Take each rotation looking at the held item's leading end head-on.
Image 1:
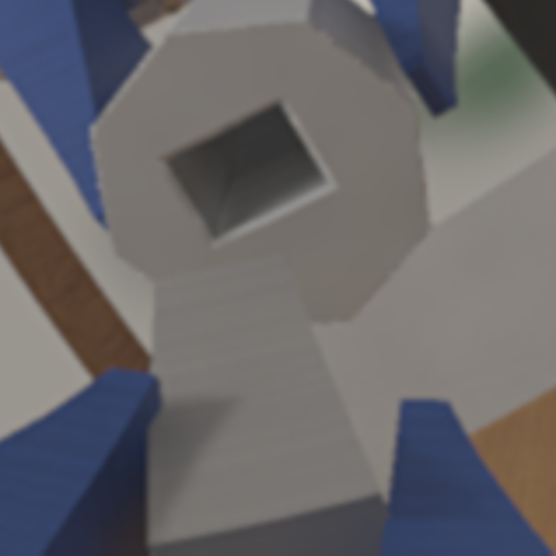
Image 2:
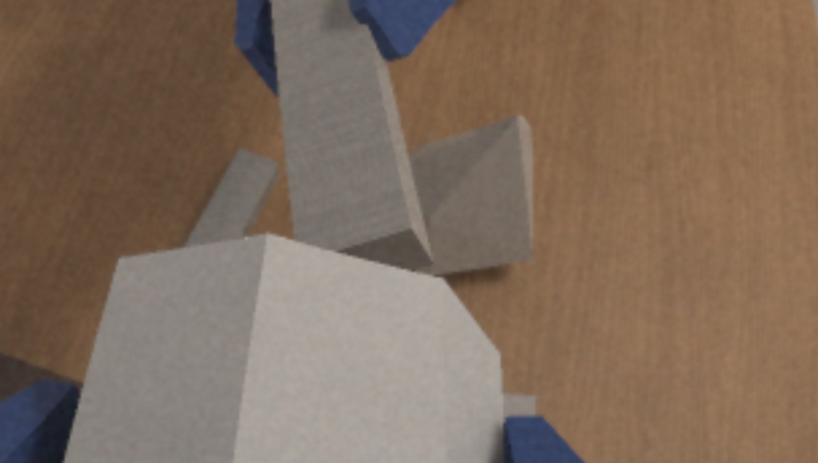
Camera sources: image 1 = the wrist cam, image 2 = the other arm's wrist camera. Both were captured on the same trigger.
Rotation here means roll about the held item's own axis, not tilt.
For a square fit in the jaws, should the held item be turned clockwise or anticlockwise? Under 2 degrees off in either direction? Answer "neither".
Anticlockwise
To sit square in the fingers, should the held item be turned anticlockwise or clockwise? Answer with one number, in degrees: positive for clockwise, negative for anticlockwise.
-15
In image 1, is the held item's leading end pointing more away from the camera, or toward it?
Away
